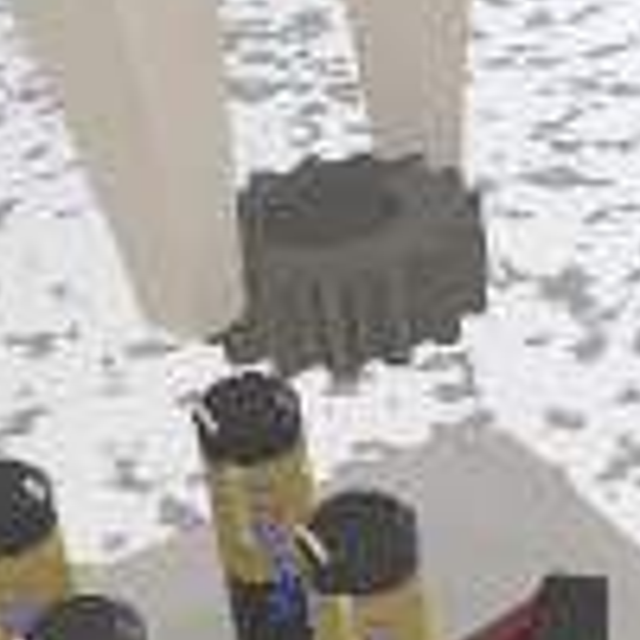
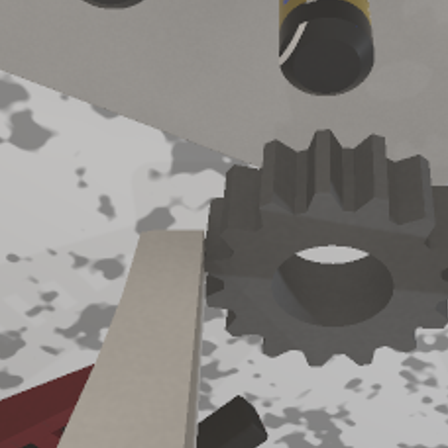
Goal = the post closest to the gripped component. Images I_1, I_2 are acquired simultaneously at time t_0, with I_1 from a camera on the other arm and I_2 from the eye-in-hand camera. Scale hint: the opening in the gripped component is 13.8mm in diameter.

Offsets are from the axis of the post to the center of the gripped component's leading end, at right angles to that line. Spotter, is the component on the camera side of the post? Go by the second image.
No
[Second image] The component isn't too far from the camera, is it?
Yes, it is.
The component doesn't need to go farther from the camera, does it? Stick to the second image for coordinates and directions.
No, it doesn't.
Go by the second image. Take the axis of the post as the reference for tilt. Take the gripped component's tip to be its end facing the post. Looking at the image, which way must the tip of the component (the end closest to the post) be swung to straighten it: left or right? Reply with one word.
left
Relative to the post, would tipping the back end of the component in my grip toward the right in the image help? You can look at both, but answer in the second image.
Yes
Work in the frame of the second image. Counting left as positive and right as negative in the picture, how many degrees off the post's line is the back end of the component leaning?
2.0°
